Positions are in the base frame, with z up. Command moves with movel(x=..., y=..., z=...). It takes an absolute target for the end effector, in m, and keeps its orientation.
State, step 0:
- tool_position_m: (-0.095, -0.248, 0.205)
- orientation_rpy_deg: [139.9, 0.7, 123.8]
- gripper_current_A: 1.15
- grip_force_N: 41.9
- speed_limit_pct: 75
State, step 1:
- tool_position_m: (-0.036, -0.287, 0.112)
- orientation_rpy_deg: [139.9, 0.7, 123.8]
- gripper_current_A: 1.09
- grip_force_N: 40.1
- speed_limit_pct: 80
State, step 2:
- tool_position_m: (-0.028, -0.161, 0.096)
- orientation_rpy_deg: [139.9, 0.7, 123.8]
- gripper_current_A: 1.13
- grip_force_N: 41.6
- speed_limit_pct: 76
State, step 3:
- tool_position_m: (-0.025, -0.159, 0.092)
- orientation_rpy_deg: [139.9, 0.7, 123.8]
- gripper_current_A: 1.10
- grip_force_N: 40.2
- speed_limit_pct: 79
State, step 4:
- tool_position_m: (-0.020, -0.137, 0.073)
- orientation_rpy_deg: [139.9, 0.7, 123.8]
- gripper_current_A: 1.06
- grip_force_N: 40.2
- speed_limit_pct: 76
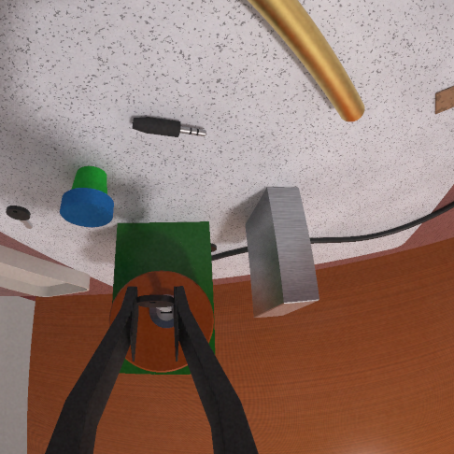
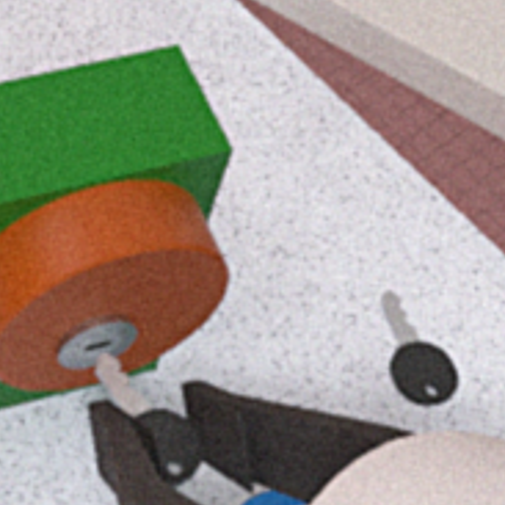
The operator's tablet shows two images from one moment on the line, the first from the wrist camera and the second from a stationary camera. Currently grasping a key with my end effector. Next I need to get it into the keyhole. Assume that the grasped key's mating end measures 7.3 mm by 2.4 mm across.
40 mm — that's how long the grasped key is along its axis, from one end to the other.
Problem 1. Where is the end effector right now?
(-0.020, -0.137, 0.073)

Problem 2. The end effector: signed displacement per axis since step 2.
(0.008, 0.024, -0.023)

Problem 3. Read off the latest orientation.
[139.9, 0.7, 123.8]

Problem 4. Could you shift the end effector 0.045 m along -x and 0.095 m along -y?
movel(x=-0.065, y=-0.232, z=0.073)
